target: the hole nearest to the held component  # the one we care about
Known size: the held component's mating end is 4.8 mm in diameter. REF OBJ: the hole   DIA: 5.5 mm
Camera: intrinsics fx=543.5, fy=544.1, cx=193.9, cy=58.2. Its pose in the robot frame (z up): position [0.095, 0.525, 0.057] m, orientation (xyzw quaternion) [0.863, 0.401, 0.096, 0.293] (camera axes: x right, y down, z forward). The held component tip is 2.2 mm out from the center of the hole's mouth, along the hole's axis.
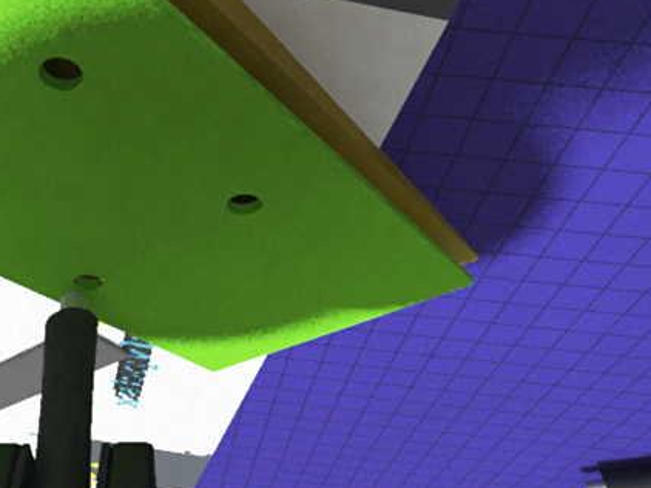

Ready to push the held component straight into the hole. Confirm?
Not yet. Swing the held component's rear end 5° left and 14° away from the camera, pivoting on its tip. Shift the held component 2 mm right and 3 mm toward the camera. Then slide it straight in.
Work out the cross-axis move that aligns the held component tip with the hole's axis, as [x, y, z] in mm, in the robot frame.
[0.1, 3.6, 0.0]
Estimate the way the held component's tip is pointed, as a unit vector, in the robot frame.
[-0.03, -0.25, -0.97]
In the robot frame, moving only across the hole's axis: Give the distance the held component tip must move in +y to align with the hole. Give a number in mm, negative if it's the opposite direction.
4
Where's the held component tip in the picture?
(73, 300)
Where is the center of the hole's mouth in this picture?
(88, 282)
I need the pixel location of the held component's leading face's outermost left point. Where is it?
(60, 299)
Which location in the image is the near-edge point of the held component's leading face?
(74, 291)
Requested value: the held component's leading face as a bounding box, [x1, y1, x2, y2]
[60, 291, 86, 308]
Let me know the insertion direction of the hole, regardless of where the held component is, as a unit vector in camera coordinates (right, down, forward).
[0.00, -0.65, 0.76]
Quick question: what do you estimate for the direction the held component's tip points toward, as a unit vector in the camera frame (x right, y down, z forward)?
[-0.14, -0.46, 0.88]
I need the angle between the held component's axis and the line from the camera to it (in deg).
51°
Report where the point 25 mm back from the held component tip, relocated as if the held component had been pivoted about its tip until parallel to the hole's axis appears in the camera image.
(46, 461)
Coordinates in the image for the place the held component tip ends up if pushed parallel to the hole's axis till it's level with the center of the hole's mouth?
(75, 288)
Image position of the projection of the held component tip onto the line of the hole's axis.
(86, 294)
